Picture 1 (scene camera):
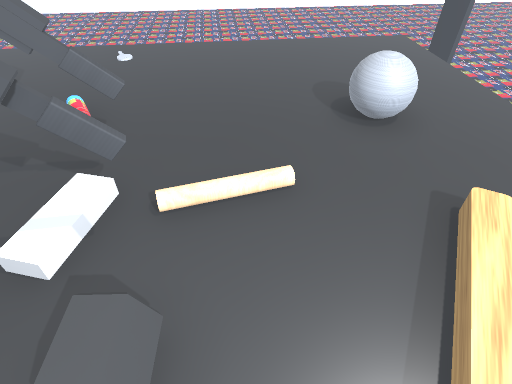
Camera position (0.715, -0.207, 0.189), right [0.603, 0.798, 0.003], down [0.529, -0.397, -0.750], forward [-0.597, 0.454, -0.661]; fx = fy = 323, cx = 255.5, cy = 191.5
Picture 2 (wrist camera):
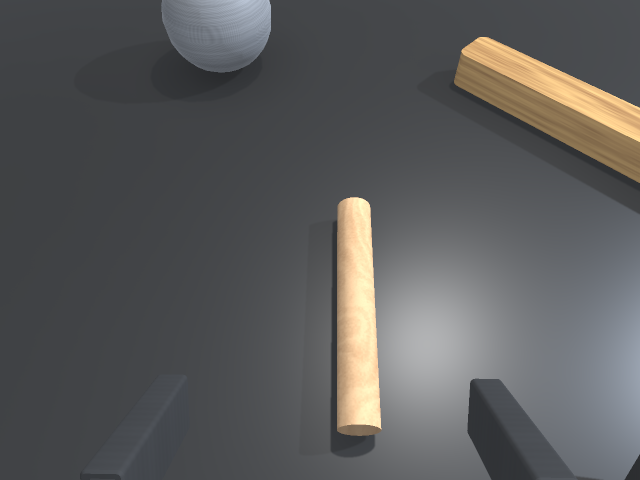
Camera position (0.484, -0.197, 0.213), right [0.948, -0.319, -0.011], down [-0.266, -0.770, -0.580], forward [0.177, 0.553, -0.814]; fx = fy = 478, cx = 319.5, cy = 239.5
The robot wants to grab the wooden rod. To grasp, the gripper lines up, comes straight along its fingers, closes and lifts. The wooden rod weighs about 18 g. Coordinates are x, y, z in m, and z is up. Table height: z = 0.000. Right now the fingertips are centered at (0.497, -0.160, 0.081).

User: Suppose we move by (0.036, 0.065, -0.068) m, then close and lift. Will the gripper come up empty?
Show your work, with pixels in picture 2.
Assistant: Open fingertips: (275, 290) and (434, 292)
Their height above the table: 0.013 m
Way in: clear.
The fingers overlap it by 0.013 m from their tips.
Width at the pads: 0.017 m
Once gripped, the pads press on it head-on.
Weight: about 18 g
Center of mass: (356, 302)
The pads can hold that.
Answer: No

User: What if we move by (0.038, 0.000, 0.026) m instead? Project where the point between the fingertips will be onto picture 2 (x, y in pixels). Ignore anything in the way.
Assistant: (475, 321)

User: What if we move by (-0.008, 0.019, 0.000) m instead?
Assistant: (281, 350)

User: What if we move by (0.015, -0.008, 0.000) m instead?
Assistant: (389, 413)

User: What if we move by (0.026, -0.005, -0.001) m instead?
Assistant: (421, 393)

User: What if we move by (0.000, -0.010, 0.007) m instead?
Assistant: (341, 436)

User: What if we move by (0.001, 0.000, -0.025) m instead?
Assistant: (331, 426)

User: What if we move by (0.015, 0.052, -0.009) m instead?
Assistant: (319, 257)

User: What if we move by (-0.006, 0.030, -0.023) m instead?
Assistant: (283, 347)
